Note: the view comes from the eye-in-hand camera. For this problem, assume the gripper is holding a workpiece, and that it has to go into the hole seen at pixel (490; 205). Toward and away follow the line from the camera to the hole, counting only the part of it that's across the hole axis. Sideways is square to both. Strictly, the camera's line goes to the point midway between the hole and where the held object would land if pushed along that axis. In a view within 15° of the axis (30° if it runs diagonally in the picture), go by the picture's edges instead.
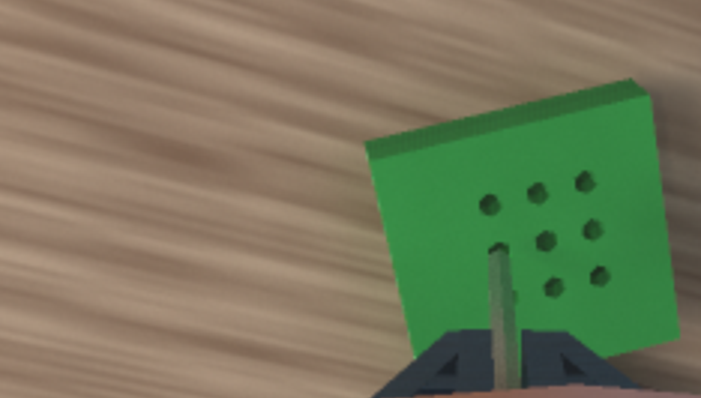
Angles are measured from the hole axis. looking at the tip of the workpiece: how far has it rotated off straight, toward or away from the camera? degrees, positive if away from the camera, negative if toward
+10°
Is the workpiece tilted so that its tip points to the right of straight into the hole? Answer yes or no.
yes
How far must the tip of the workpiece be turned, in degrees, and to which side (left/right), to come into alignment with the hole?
6 degrees, left
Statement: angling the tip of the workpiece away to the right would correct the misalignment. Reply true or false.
false
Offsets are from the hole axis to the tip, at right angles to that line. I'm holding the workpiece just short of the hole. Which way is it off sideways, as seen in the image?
Left.
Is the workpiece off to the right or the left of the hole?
It's off to the left.
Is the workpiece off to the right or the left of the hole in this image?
The left
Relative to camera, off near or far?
Far
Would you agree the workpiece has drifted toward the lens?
No
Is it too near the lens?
No
